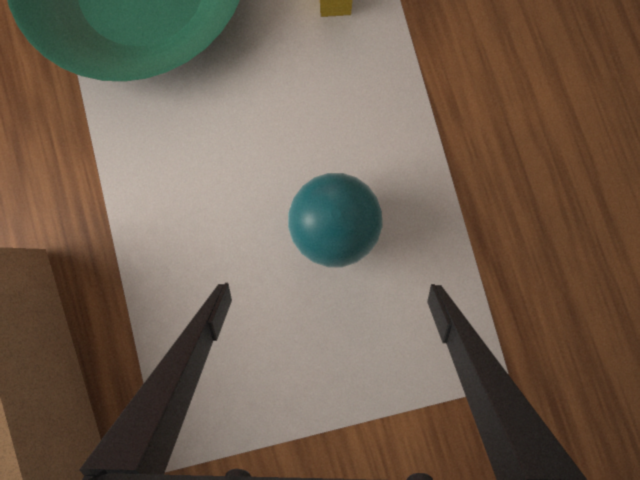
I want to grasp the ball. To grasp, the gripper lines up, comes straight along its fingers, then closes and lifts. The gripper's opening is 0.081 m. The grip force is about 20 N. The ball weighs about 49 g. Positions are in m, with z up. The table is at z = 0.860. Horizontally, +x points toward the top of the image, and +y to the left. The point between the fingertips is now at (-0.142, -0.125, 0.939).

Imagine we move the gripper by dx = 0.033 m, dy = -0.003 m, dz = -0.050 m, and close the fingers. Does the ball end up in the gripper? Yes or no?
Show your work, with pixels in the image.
Open fingertips: (263, 223) and (405, 224)
Their height above the table: 0.029 m
Way in: clear.
The fingers overlap it by 0.024 m from their tips.
Width at the pads: 0.053 m
Once gripped, the pads press on it about 15° from head-on.
Weight: about 49 g
Center of mass: (334, 220)
The pads can hold that.
Answer: Yes
